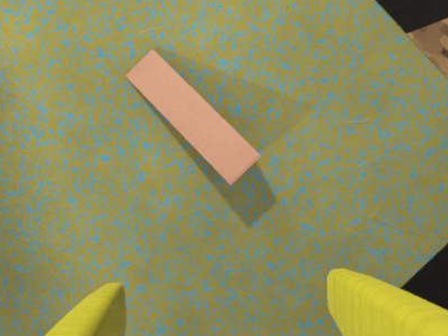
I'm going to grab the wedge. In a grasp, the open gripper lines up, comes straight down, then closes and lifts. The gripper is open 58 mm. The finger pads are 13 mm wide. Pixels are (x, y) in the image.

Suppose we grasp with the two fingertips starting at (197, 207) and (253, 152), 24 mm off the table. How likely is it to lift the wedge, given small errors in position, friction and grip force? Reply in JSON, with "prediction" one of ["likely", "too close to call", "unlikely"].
{"prediction": "too close to call"}
